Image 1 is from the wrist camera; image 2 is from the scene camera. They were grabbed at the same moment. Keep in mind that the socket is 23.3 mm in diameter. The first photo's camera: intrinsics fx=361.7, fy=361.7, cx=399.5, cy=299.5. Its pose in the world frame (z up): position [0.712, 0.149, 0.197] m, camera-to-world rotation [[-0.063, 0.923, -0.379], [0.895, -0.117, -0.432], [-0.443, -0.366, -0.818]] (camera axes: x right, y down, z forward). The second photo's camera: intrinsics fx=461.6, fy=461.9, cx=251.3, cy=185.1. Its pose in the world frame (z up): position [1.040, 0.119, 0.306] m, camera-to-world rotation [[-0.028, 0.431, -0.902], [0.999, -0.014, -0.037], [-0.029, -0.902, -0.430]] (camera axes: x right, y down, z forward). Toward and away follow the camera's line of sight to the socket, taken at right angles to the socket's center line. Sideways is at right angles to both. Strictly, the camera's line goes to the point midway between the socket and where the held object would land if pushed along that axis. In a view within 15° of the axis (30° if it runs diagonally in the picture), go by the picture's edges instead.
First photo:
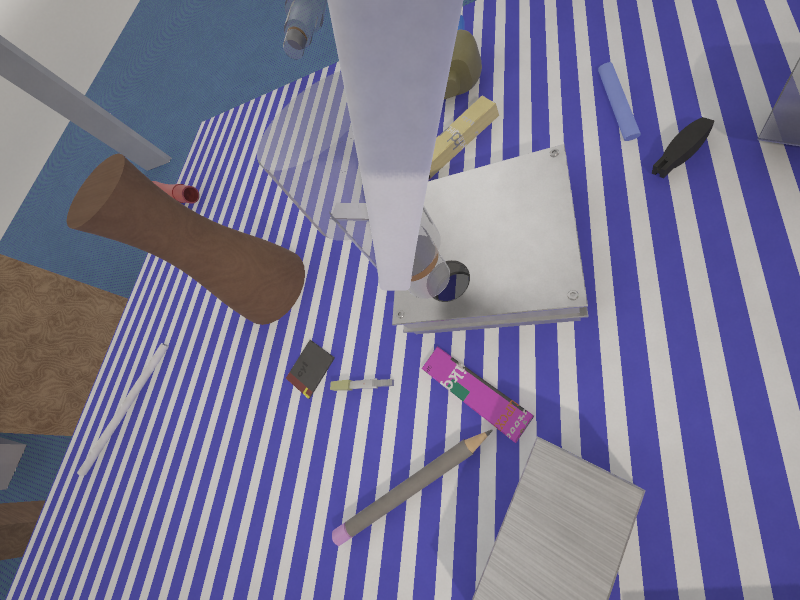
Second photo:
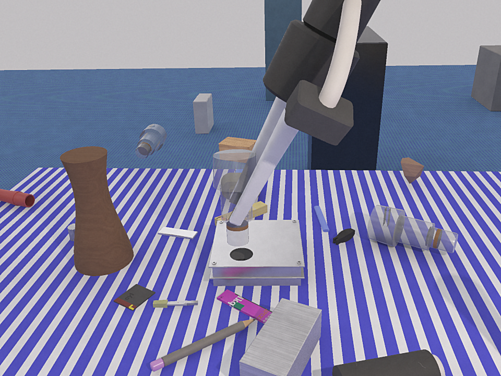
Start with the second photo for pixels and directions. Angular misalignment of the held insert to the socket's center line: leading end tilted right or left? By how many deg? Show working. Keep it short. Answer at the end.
Leading end at [238, 241]
50 mm back along its center line: [236, 196]
If it were straight, that would be at [235, 199]
The difference has a component of 0.3 px right
At about 1.0 px/mm, that's 0.3 / 1.0 = 0.3 mm
Its top leans asin(0.3 / 50) = 0° that way
Answer: 0 degrees

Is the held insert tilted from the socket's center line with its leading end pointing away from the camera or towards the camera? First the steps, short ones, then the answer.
If it were straight, the held insert would be seen about 58° from end-on
It's seen about 65° from end-on
Its top leans 65 - 58 = 7° away from the camera, so its leading end points towards the camera
Answer: towards

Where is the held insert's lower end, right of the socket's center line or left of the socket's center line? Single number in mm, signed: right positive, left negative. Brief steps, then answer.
Leading end at [238, 241], socket at [241, 254]
Gap along the axis ≈ 21.0 mm
Pushed straight in, it lands at [238, 258]
Its miss has a component of 2.7 px left
Scale that way ≈ 0.94 px/mm
Offset = 2.7 / 0.94 = 2.9 mm
Answer: -2.9

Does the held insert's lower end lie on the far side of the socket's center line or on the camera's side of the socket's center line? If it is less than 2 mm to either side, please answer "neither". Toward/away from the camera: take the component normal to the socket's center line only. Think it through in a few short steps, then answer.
The second photo: leading end at [238, 241], socket at [241, 254]
The first photo: leading end at [429, 279], socket at [447, 280]
Let g be the gap along the axis, d the offset away from the second photo's camera, and s the offset to the right in the second photo
s ≈ -2.9 mm
In the second photo it looks 12.8 mm out along the axis: 0.83 g + 0.56 d = 12.8
In the first photo it looks -6.8 mm across the axis (right is positive): 0.51 d + 0.86 s = -6.8
Solving: g = 21.1 mm, d = -8.4 mm
Answer: camera's side
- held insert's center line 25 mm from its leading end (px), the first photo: [408, 250]
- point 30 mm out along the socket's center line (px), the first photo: [426, 255]
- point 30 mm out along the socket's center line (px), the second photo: [240, 230]
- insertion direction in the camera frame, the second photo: [0.03, 0.90, 0.43]
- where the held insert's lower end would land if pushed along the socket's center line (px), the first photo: [443, 295]

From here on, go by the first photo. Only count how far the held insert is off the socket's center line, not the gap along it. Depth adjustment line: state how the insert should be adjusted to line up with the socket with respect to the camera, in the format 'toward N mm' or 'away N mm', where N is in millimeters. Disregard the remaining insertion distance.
away 5.5 mm

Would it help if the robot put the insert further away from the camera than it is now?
Yes
